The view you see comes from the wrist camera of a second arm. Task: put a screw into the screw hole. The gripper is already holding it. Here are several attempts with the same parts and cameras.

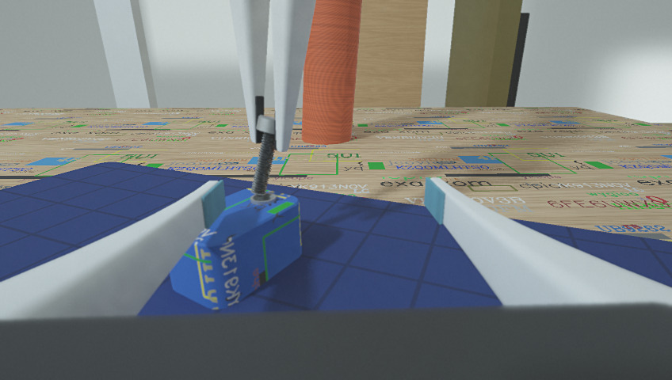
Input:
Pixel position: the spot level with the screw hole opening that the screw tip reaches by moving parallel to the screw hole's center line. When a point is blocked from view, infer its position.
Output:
(258, 195)
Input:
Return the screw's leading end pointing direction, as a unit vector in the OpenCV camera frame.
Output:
[-0.25, 0.95, 0.20]

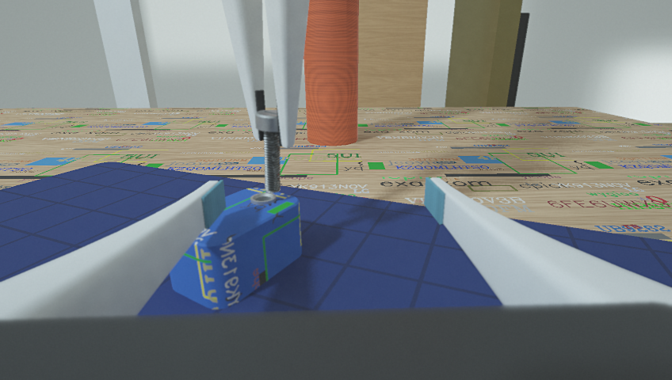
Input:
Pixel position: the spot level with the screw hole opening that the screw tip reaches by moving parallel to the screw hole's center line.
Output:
(273, 197)
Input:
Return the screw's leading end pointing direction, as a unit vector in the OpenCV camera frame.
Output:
[-0.07, 0.91, 0.40]

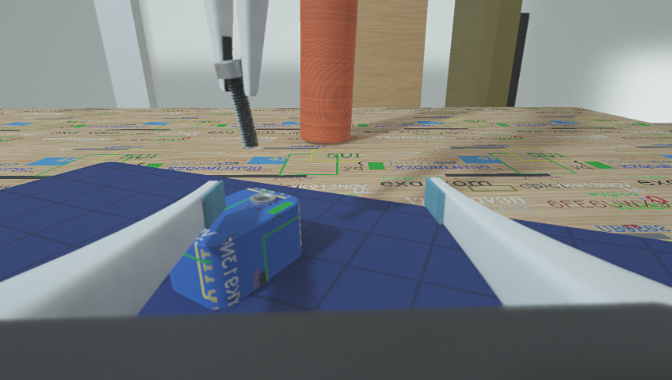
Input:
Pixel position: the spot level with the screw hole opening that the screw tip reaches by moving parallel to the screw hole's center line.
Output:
(256, 199)
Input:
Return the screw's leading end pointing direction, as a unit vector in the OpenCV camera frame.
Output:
[0.12, 0.92, 0.38]

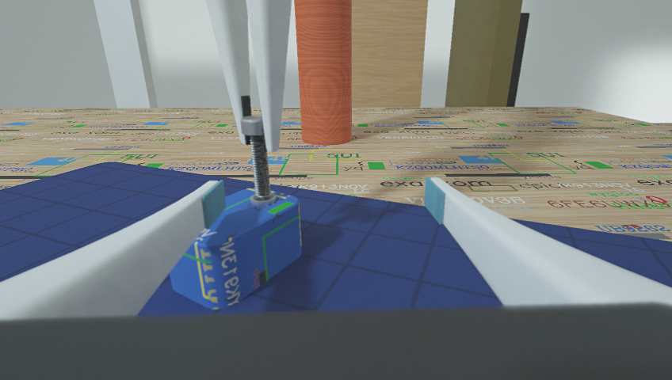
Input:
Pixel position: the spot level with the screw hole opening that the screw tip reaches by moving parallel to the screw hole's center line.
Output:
(263, 197)
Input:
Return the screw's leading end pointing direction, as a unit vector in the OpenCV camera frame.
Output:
[0.00, 0.94, 0.35]

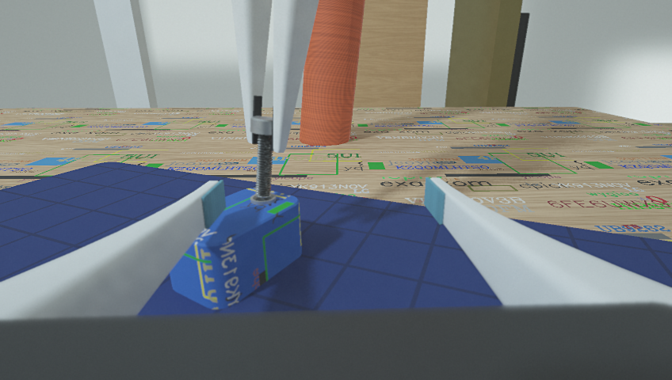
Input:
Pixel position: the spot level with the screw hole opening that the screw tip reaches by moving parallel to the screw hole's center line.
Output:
(263, 197)
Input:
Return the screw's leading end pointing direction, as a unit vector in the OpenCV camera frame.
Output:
[-0.11, 0.95, 0.28]

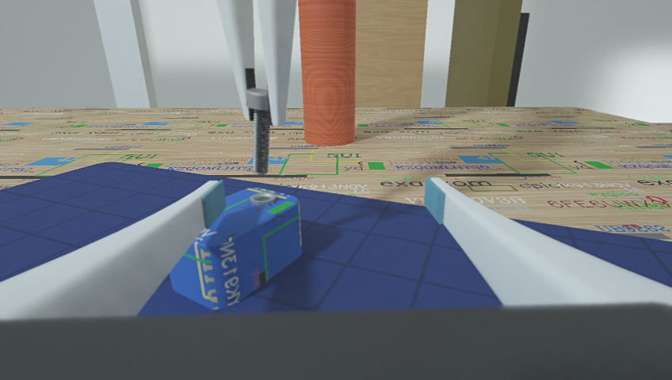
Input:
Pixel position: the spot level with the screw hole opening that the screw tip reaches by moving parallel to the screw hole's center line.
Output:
(262, 198)
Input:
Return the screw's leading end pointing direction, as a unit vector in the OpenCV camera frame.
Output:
[-0.13, 0.91, 0.40]

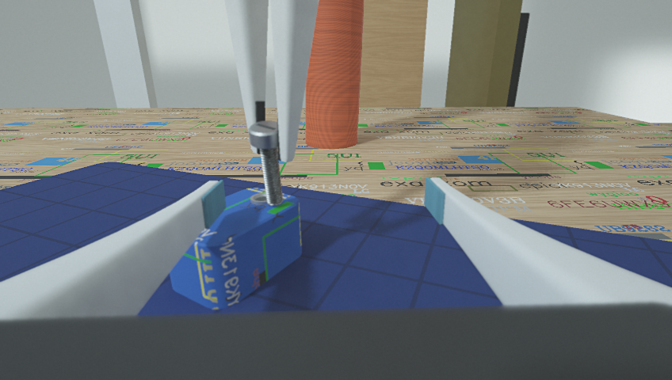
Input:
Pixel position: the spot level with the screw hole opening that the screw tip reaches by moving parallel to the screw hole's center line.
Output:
(275, 203)
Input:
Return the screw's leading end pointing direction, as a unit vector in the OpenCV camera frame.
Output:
[0.00, 0.84, 0.55]

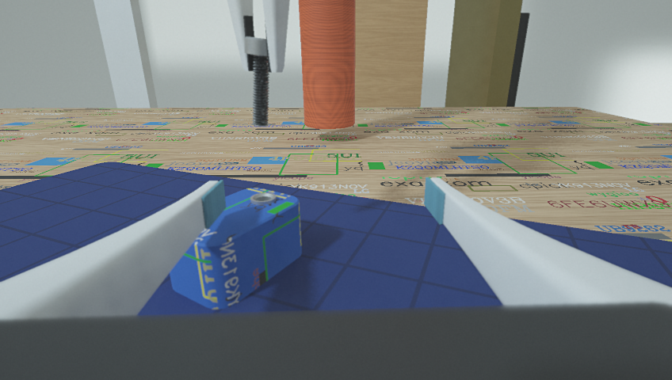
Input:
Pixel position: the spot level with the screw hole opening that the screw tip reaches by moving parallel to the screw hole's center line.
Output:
(266, 194)
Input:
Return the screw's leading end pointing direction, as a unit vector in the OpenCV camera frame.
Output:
[-0.11, 0.92, 0.37]
